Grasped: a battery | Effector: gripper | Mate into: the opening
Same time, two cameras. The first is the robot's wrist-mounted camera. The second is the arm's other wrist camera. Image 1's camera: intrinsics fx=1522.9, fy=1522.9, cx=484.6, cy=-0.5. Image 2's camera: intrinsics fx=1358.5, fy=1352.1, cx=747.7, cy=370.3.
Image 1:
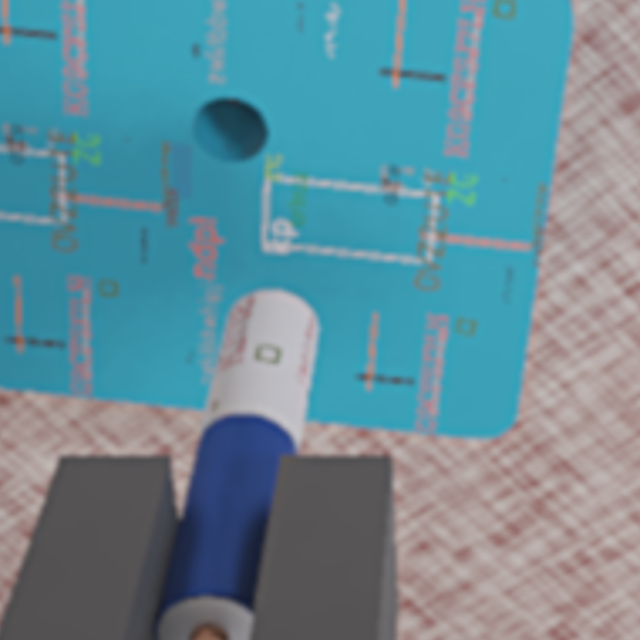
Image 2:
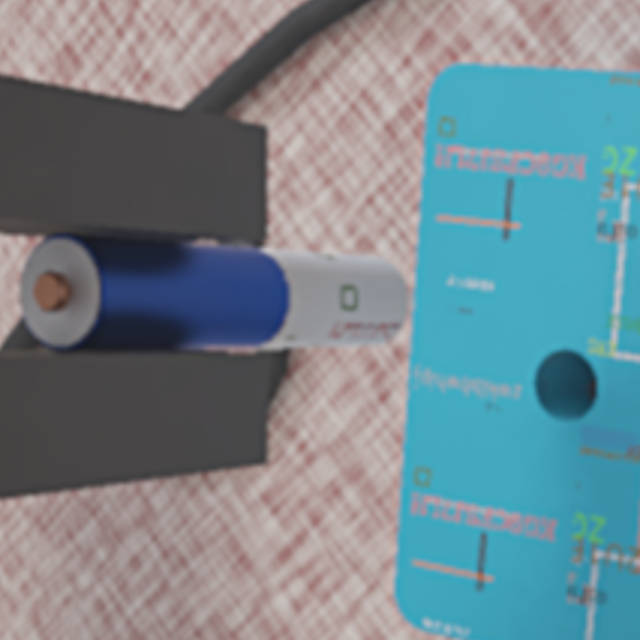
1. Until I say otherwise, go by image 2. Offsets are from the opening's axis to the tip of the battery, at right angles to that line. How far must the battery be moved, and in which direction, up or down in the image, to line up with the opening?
13.3 mm down

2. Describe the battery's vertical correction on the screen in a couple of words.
Move it down

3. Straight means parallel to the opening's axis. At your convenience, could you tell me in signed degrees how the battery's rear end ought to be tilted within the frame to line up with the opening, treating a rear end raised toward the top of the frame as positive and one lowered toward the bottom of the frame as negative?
-2°
